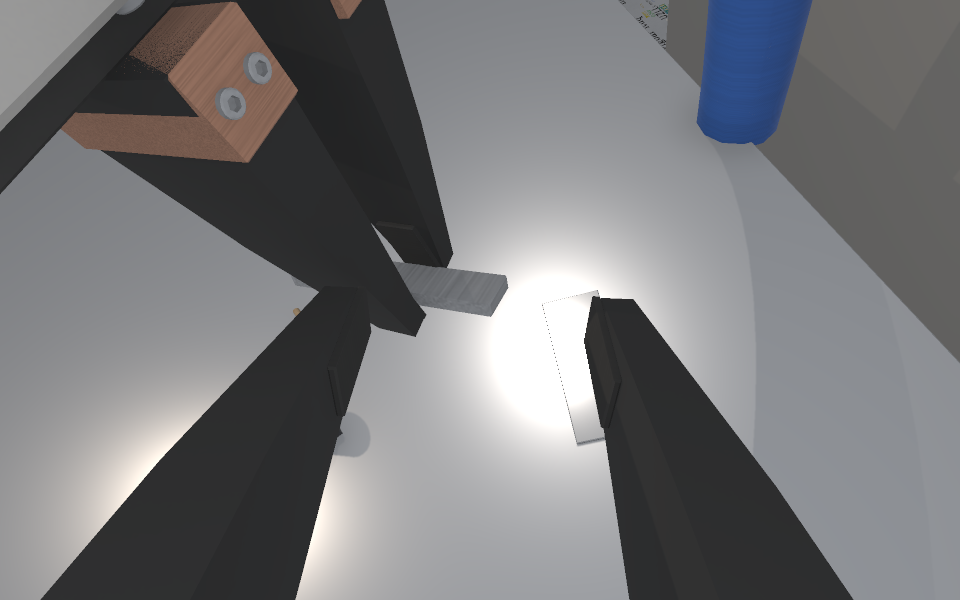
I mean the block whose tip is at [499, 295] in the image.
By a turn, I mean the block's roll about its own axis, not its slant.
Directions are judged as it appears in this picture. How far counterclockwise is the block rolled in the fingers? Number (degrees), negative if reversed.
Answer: -21.1
